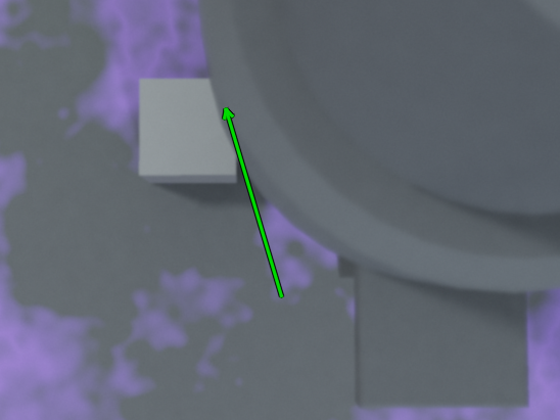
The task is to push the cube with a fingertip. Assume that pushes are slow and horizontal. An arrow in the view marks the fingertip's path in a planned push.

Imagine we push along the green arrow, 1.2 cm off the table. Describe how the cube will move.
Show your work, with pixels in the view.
The push goes from (281, 296) to (226, 109).
In the view, it goes mostly up.
The center of mass is at (190, 133).
The push's line passes right of the center of mass.
Pushing up, right of the center of mass, turns it counterclockwise.
Answer: It slides, and turns counterclockwise by about 60° (seen from above).
